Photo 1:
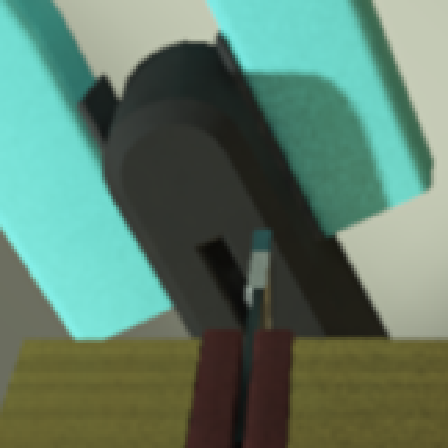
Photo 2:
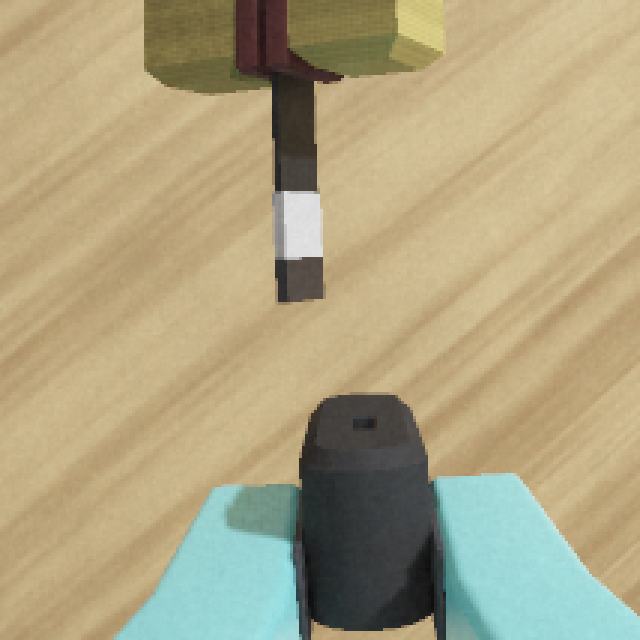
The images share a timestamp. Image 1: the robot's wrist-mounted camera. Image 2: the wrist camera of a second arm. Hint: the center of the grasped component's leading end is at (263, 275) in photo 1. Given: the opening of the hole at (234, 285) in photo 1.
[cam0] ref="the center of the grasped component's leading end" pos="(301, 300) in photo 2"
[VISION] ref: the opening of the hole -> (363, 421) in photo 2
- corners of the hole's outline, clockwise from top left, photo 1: (199, 248), (222, 237), (269, 321), (246, 332)
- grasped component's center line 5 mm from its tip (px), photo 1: (260, 304)
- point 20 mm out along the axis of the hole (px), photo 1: (219, 403)
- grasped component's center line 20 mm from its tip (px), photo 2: (293, 86)
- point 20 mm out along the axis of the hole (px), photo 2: (354, 217)
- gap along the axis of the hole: 12.4 mm
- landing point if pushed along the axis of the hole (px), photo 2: (308, 432)
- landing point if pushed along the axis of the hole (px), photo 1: (269, 210)
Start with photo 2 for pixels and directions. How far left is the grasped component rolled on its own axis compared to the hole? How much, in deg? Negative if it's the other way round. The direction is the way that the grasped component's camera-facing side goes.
26
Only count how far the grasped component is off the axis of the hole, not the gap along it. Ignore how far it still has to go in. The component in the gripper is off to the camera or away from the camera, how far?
To the camera, 4.2 mm.
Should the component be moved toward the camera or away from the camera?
away from the camera
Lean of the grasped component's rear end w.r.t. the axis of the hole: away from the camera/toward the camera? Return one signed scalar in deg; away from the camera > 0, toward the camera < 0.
0
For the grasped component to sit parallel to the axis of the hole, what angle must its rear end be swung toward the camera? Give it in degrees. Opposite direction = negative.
0
